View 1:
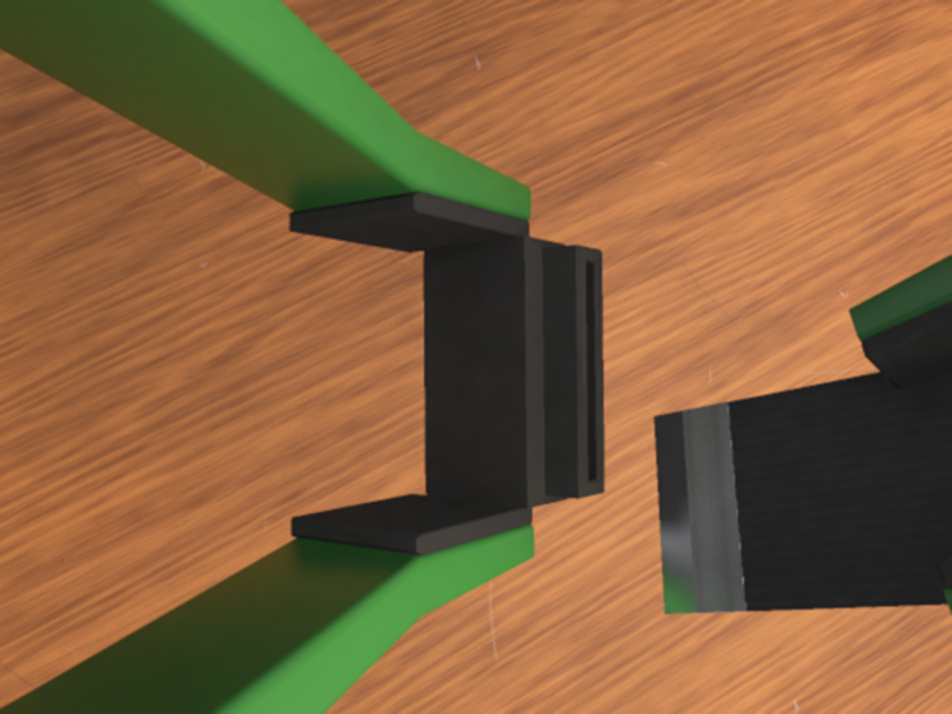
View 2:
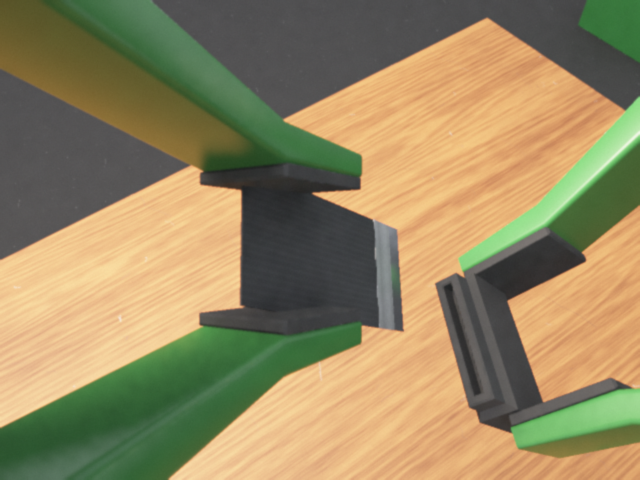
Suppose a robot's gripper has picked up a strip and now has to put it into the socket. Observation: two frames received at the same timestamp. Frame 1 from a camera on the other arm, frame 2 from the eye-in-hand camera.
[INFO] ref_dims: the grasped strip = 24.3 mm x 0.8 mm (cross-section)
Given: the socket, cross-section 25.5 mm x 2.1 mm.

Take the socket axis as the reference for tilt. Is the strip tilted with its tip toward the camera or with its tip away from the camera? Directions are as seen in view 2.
It's tilted 9° with its tip away from the camera.

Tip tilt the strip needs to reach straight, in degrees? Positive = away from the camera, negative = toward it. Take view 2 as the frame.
-9°

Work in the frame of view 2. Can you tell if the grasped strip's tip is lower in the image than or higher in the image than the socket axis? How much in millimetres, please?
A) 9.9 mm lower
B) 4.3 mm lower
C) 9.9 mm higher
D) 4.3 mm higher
D

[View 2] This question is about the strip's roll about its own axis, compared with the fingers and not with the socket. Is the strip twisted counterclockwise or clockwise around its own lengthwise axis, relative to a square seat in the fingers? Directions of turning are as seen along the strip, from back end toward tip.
counterclockwise

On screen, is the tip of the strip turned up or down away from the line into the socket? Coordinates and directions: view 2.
up

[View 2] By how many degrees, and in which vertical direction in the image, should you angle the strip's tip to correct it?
7° down

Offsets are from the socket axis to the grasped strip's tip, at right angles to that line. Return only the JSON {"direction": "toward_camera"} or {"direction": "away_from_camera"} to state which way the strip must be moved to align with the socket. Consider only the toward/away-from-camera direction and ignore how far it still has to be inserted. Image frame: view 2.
{"direction": "toward_camera"}

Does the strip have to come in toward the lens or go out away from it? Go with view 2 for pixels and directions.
in

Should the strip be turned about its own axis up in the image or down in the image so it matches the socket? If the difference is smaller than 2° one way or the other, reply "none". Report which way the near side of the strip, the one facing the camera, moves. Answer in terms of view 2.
up

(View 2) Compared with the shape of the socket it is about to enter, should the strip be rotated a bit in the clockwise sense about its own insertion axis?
No
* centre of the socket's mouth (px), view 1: (592, 371)
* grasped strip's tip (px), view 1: (660, 511)
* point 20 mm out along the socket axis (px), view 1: (762, 369)
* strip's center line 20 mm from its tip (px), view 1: (825, 491)
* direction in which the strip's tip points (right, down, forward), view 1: [-0.76, 0.22, 0.62]
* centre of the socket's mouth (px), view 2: (461, 335)
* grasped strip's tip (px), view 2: (399, 279)
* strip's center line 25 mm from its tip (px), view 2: (334, 260)
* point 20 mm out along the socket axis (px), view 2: (407, 307)
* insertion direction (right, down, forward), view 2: [0.67, 0.37, 0.65]
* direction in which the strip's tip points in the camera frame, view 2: [0.62, 0.20, 0.76]
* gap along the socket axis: 3.8 mm
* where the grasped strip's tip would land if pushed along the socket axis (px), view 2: (408, 284)
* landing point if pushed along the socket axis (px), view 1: (633, 508)

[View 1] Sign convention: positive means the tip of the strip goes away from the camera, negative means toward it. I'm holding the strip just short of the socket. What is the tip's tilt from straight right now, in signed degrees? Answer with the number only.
2

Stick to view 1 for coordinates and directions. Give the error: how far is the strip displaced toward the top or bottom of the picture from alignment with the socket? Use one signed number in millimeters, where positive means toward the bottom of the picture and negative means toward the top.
+16.3 mm

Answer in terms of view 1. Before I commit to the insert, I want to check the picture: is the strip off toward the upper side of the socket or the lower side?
It's off toward the lower side in the picture.
